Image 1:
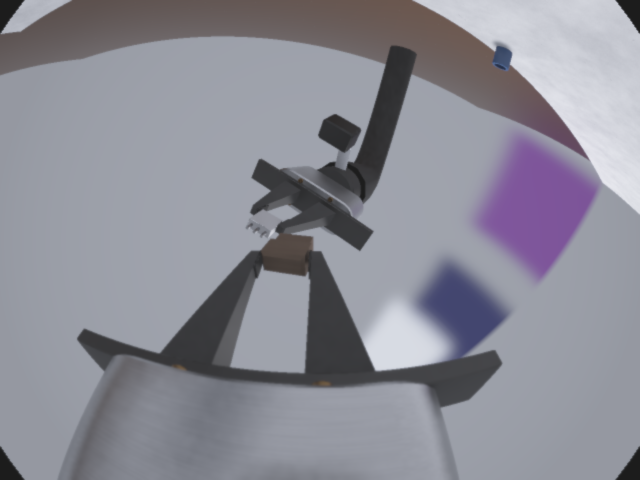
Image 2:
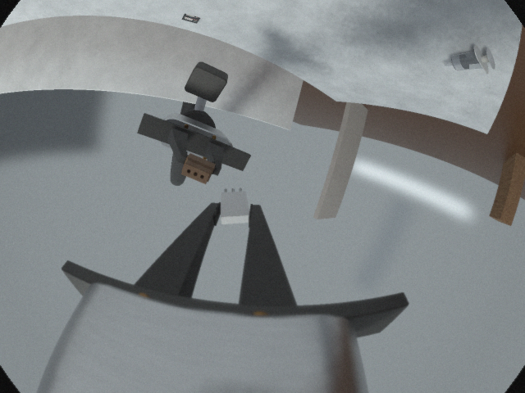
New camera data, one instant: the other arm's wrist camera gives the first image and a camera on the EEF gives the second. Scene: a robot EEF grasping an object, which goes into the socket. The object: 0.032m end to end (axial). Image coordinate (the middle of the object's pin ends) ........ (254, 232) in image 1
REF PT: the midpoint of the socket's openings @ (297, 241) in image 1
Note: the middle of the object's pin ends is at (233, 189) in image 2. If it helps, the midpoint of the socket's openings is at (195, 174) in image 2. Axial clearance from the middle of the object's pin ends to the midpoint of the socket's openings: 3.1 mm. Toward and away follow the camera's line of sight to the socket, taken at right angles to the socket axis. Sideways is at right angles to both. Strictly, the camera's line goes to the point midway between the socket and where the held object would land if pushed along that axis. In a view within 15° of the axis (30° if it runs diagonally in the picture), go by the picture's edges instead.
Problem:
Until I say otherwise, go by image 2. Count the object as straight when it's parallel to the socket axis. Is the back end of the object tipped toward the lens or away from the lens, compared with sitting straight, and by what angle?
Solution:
Away from the lens, 9°

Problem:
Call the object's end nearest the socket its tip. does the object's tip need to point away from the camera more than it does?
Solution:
yes

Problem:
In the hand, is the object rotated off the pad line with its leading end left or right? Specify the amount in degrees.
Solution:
left, 11°

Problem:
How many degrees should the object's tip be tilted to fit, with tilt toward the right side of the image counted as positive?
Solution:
3°

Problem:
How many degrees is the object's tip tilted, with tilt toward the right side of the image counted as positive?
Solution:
-3°

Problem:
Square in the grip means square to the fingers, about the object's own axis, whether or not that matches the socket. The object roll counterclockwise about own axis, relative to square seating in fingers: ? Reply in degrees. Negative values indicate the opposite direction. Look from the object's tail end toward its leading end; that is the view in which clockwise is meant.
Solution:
-1

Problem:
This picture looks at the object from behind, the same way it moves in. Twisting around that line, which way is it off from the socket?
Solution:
Counterclockwise.

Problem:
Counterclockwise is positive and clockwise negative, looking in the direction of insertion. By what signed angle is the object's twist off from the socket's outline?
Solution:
+27°

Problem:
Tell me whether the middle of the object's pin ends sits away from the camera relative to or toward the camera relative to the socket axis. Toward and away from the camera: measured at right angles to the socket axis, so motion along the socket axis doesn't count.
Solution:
away

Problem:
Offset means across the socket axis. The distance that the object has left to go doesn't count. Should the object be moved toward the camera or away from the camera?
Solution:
toward the camera

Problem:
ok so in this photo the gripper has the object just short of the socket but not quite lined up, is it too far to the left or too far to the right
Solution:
too far to the right

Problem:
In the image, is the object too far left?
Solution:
No

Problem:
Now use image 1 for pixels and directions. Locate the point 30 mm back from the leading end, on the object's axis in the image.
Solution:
(270, 218)

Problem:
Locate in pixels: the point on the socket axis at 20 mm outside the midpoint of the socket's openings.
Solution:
(306, 226)

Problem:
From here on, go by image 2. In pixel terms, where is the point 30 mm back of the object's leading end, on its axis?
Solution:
(235, 217)

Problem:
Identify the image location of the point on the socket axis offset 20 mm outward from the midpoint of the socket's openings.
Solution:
(190, 184)

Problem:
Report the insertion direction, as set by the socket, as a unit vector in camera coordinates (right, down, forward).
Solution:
[-0.16, -0.42, 0.89]

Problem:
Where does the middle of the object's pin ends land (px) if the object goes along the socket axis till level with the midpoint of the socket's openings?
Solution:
(232, 187)

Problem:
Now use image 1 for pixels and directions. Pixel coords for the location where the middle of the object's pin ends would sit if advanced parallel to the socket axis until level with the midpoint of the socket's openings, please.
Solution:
(251, 234)
